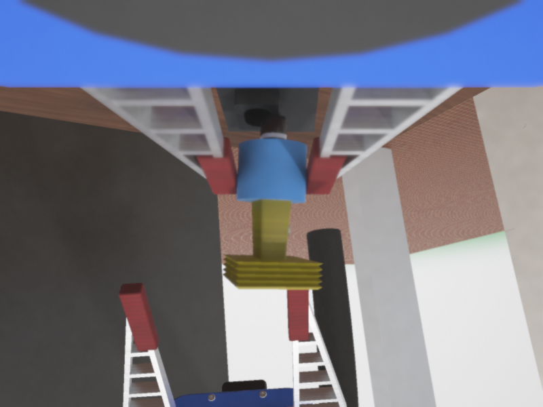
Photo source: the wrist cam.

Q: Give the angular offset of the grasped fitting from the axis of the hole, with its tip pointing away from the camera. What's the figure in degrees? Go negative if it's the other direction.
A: -13
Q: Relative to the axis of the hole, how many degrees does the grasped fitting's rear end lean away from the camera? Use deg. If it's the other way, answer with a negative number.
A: +13
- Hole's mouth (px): (258, 117)
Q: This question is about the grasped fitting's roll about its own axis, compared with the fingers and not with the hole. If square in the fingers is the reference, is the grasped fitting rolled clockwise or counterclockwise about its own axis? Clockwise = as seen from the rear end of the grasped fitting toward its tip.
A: Clockwise
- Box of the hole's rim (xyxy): [243, 108, 272, 126]
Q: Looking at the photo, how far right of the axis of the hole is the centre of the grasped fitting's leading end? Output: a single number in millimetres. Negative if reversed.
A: +6.3
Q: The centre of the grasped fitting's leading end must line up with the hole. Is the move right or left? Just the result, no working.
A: Left
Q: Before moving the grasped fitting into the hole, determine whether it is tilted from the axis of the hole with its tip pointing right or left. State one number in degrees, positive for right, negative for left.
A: +1
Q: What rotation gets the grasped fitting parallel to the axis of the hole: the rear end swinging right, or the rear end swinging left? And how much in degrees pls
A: 1° right
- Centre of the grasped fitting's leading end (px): (273, 118)
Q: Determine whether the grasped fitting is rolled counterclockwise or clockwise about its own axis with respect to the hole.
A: Clockwise
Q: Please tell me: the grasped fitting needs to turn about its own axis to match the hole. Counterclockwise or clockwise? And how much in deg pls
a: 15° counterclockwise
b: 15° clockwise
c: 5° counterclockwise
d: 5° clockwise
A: a
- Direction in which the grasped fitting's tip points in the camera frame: [0.04, -1.00, 0.05]
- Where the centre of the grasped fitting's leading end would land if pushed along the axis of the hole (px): (273, 115)
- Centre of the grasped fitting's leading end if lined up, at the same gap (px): (258, 121)
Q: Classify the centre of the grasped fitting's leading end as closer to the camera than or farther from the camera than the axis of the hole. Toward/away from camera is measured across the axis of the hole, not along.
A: Closer
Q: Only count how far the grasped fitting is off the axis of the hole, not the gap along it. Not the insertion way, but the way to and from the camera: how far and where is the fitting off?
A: 2.8 mm too close to the camera
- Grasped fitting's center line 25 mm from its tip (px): (271, 181)
